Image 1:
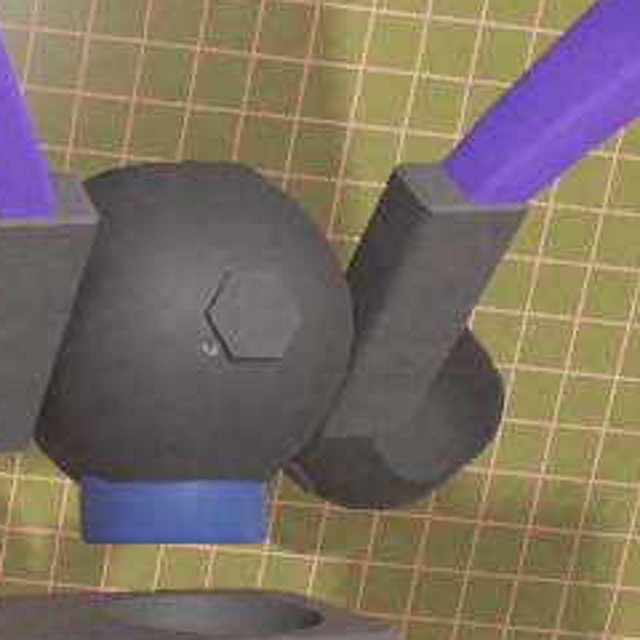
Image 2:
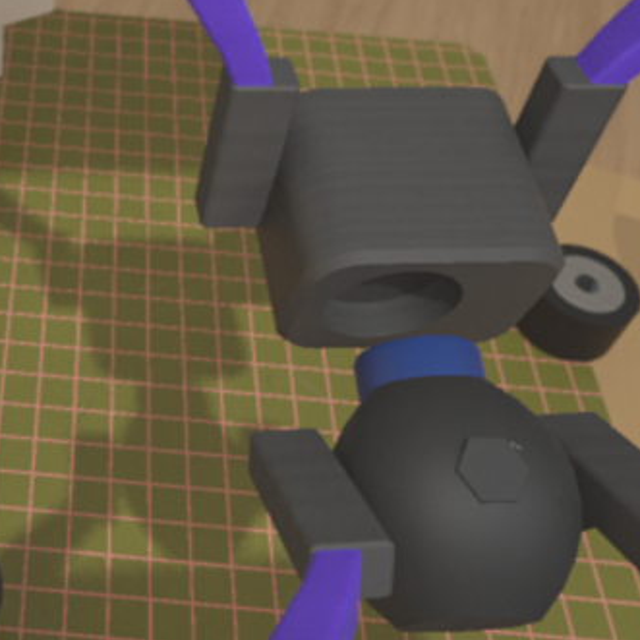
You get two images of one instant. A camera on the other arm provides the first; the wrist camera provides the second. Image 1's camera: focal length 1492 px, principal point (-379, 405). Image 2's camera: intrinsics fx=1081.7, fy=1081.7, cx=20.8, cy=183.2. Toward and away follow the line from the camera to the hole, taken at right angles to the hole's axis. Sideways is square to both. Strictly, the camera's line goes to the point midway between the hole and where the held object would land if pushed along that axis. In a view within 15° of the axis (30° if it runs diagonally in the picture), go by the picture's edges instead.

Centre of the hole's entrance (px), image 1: (211, 613)
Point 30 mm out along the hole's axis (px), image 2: (444, 498)
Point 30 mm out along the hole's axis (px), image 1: (208, 321)
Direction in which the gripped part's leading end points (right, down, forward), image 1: [0.01, 1.00, -0.08]
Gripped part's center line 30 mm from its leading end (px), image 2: (455, 561)
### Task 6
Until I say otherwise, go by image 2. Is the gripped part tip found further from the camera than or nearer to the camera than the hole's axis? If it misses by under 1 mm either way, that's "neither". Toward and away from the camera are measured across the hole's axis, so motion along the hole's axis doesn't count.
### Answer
Further
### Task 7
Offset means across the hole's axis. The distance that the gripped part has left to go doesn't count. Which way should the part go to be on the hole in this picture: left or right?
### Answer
left
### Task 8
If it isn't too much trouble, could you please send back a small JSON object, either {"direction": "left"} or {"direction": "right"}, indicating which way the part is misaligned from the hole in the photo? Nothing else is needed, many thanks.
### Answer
{"direction": "right"}
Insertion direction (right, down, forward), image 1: [0.03, 1.00, 0.05]
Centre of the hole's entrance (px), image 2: (391, 305)
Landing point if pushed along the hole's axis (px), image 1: (173, 609)
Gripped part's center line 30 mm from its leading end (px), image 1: (161, 259)
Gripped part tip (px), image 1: (172, 543)
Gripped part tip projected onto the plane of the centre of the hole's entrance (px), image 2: (403, 314)
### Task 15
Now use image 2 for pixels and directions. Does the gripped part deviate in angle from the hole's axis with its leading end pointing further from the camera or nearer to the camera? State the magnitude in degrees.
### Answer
Nearer, 6°
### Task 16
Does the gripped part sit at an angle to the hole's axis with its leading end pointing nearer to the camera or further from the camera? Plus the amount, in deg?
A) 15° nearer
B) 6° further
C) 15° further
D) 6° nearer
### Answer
D
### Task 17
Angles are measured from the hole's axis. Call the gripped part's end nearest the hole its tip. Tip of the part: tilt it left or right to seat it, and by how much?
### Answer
Left by 4°
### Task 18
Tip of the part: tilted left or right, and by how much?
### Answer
Right by 4°
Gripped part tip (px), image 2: (414, 354)
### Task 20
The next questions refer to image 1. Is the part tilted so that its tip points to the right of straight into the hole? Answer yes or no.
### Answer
yes
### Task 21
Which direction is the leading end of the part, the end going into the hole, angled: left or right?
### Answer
right
